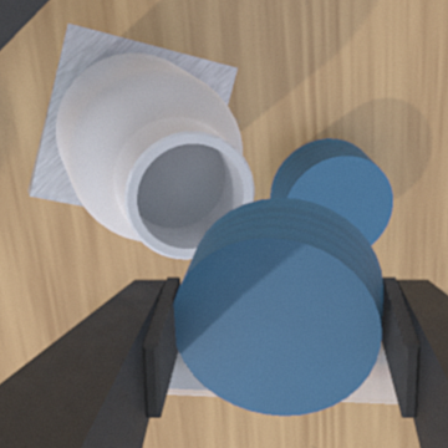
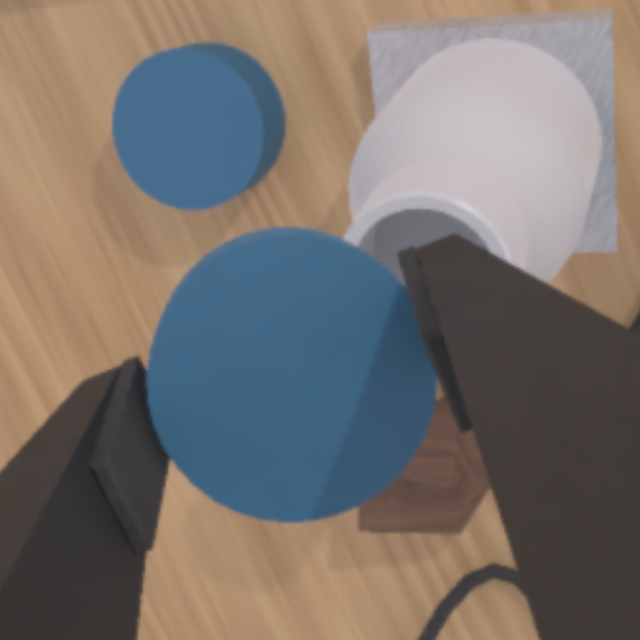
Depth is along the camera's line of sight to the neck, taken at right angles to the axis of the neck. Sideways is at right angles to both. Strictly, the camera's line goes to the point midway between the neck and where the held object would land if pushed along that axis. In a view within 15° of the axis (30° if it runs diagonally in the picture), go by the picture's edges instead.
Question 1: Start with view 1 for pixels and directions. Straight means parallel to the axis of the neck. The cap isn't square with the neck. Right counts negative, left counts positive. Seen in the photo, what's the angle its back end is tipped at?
25°

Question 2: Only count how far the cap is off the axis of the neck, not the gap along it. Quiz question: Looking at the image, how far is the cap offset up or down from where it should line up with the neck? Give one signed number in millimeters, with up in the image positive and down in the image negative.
-6.3 mm

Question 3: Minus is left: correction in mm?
-7.9 mm

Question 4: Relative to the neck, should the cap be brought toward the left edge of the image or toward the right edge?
It should be brought toward the left edge.

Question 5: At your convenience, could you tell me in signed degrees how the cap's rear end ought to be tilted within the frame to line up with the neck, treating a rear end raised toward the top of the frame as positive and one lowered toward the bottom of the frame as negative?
+9°

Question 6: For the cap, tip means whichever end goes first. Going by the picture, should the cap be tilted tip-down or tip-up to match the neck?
tip-down

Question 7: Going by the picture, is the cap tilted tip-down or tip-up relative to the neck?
tip-up
